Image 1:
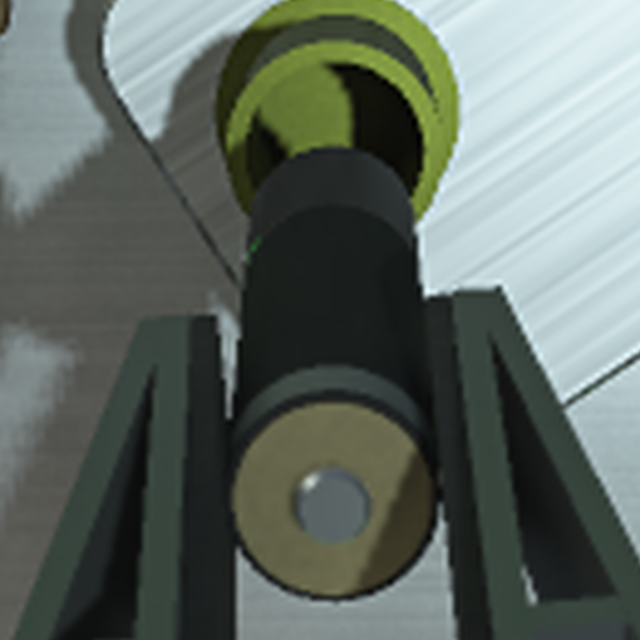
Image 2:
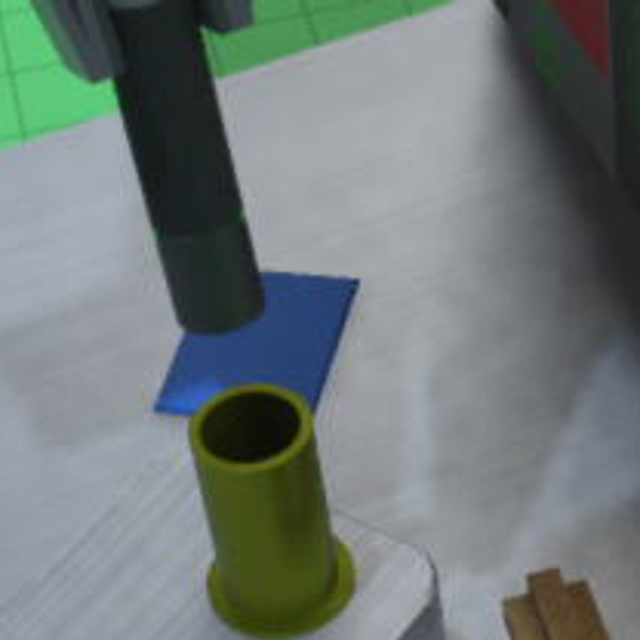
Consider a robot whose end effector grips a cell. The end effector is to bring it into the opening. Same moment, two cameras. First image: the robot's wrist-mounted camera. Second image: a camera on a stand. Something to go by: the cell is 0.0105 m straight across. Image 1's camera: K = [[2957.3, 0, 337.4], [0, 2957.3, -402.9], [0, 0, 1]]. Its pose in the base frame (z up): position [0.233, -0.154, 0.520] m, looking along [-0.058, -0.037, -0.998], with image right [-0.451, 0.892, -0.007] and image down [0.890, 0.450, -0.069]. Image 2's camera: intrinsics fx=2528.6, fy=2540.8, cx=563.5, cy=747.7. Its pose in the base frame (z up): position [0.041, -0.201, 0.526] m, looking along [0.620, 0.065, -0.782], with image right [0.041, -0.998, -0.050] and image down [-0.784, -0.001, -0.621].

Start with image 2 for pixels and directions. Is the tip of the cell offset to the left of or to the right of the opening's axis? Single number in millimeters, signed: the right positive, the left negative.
-0.5

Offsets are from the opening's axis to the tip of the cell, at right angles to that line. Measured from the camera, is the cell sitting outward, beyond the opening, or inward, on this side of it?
Outward

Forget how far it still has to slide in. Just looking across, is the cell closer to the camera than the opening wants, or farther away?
farther away

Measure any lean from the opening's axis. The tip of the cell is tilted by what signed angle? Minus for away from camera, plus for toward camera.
+8°

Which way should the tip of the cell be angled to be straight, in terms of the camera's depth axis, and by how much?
Away from the camera, 8°

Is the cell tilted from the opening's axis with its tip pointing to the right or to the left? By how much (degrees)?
2° right
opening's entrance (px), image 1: (334,151)
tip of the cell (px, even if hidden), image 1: (332,226)
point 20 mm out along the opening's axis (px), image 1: (332,190)
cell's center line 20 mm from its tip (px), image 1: (332,332)
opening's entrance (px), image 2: (250,427)
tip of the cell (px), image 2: (221,311)
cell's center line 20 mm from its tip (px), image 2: (182,157)
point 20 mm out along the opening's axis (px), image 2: (223,298)
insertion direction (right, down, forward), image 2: [0.05, 0.62, 0.78]
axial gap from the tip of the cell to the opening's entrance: 15.9 mm
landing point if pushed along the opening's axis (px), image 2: (242,412)
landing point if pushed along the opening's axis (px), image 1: (334,192)

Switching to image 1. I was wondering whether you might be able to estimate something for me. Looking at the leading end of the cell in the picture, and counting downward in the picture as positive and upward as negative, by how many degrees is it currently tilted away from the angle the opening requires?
-9°

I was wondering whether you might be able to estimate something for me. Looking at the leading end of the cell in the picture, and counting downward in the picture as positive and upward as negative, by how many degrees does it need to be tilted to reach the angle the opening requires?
+9°
